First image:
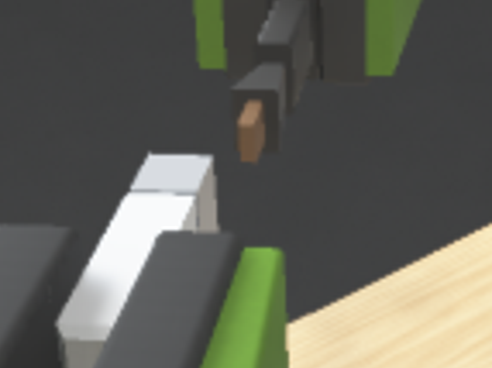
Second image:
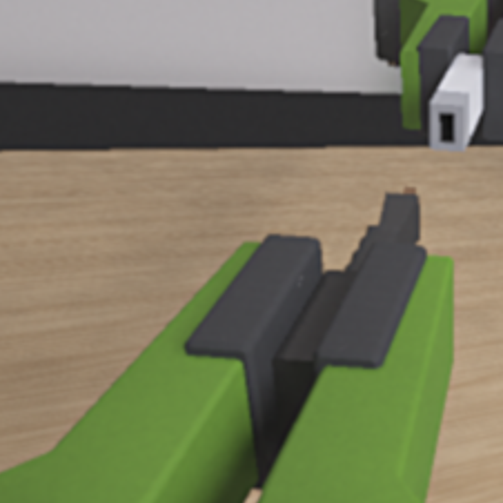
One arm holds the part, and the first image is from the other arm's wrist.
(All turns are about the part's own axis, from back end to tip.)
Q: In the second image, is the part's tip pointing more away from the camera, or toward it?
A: away
